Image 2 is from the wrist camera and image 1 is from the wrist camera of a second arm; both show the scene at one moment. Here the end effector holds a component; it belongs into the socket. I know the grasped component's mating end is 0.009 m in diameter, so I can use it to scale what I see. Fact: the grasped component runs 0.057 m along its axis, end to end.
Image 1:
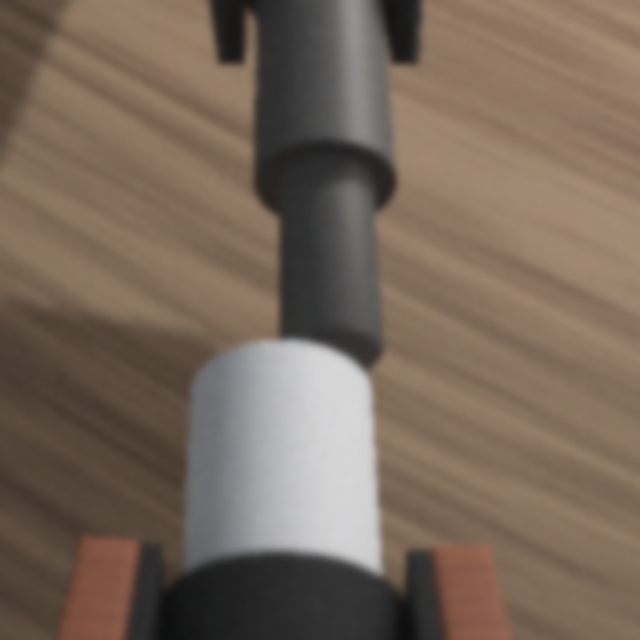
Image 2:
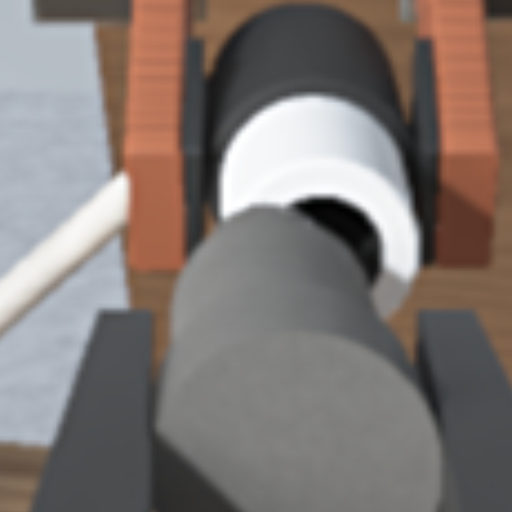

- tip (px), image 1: (332, 354)
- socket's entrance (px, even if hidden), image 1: (280, 391)
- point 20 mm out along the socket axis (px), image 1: (281, 217)
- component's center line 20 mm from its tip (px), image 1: (325, 172)
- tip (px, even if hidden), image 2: (264, 259)
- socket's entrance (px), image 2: (321, 254)
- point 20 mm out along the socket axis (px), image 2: (332, 341)
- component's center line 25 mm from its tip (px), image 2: (275, 336)
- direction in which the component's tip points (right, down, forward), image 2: [0.00, -0.22, 0.98]
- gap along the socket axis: 3 mm
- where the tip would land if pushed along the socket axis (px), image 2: (263, 246)
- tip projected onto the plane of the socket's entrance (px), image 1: (333, 387)

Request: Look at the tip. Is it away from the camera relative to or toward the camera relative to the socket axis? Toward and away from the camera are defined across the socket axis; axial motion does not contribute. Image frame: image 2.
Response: toward

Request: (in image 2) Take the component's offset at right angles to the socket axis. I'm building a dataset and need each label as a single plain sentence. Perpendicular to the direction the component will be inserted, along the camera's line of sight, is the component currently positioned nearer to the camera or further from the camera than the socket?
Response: It is positioned nearer to the camera.

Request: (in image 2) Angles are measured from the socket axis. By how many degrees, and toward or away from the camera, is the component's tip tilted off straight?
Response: 6 degrees, away from the camera.

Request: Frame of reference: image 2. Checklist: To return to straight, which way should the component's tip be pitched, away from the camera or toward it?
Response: The tip should be pitched 6° toward the camera.

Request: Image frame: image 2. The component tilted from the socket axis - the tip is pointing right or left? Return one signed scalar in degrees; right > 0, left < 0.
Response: -1

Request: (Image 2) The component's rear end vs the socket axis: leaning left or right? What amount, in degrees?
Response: 1 degree right

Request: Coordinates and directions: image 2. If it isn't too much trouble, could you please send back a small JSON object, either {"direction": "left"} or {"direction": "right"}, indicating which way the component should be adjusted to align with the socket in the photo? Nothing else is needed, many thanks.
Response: {"direction": "right"}

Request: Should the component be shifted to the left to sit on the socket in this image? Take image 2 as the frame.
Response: No
